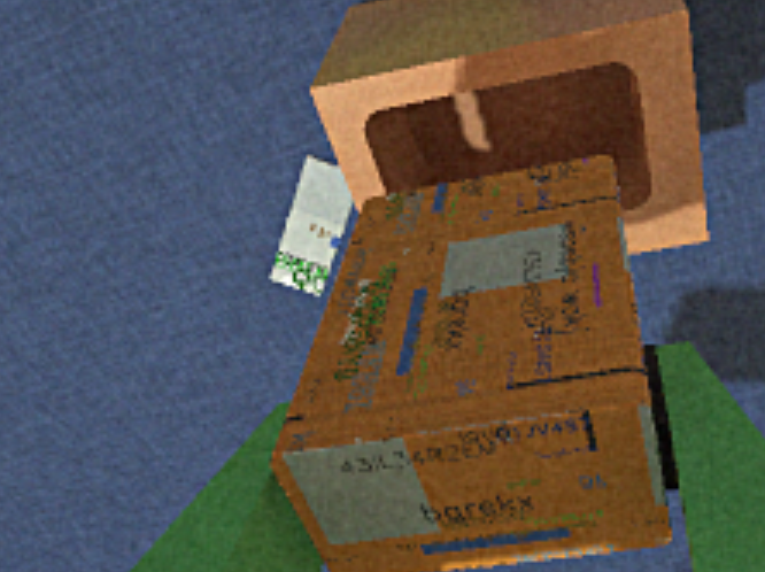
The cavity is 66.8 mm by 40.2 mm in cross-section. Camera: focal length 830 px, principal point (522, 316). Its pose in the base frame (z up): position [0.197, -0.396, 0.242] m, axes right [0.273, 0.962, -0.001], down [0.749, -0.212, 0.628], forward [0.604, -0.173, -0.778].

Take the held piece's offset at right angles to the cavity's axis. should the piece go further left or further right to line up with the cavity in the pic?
further right
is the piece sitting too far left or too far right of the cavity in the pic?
too far left
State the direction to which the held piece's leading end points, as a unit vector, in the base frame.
[0.05, 0.01, -1.00]
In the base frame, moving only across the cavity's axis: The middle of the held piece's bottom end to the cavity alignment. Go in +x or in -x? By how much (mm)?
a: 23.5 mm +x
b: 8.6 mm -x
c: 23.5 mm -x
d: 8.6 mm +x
b
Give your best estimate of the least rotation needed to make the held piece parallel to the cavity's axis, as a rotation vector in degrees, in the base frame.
[0, 3, 0]
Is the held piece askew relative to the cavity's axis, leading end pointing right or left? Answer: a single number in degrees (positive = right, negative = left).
+1
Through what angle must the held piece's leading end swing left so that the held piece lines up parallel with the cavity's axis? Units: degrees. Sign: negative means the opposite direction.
+1
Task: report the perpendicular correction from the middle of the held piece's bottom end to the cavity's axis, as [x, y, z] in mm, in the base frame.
[-8.6, 5.3, 0.0]
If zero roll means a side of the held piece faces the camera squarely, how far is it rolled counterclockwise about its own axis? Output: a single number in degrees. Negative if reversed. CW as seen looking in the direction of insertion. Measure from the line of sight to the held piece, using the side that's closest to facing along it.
+17
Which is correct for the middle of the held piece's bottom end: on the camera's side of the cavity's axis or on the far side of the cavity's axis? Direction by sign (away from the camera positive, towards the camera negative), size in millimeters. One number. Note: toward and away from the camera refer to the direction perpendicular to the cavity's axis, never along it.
+9.8
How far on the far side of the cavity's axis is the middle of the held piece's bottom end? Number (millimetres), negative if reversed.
+9.8
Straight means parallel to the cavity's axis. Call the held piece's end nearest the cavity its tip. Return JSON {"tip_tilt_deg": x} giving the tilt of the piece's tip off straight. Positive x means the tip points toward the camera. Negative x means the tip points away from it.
{"tip_tilt_deg": -3}
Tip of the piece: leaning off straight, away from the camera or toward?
Away
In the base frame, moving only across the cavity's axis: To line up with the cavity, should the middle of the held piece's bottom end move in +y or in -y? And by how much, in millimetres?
+y, 5.3 mm
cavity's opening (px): (511, 161)
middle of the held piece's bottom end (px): (499, 236)
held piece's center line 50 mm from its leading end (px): (488, 371)
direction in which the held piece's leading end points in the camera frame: [0.02, -0.59, 0.81]
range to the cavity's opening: 21.0 cm
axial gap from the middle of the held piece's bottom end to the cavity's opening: 18.7 mm
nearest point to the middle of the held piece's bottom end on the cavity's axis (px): (510, 200)
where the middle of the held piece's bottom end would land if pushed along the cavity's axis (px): (501, 195)
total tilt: 3 deg
